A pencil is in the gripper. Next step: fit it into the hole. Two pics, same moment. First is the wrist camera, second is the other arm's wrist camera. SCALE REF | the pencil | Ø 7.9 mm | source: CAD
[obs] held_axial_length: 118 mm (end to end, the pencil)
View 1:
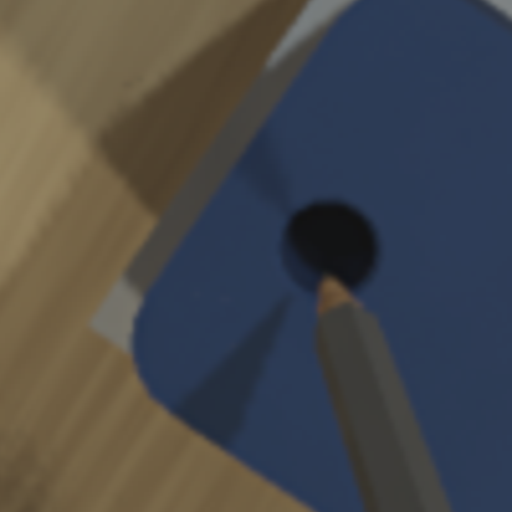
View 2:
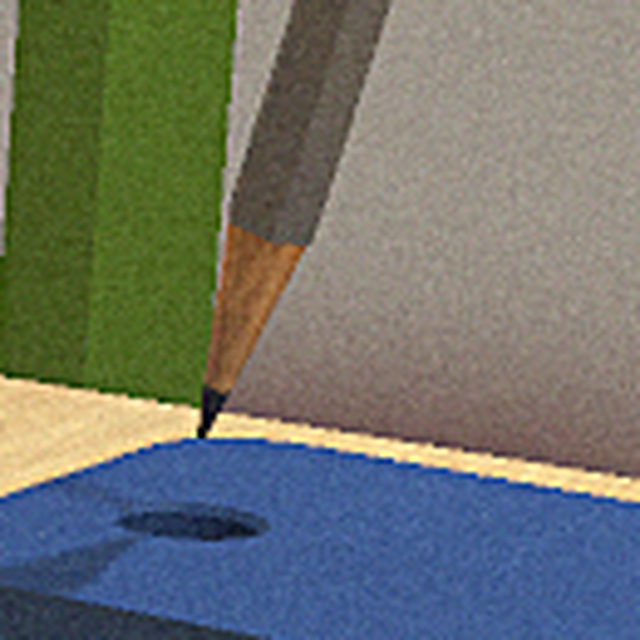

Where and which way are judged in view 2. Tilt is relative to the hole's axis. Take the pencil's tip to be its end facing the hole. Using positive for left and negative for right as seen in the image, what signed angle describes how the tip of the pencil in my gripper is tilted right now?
13°

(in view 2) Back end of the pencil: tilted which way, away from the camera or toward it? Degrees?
Toward the camera, 8°

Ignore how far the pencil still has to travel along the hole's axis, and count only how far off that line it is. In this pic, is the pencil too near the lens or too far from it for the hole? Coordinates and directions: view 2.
Too near

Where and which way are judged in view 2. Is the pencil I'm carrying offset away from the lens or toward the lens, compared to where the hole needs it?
It's offset toward the lens.

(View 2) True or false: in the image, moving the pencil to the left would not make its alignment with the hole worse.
True

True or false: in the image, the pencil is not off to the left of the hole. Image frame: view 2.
True

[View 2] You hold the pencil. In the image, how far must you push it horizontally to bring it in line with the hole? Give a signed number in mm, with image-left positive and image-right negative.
+0.6 mm
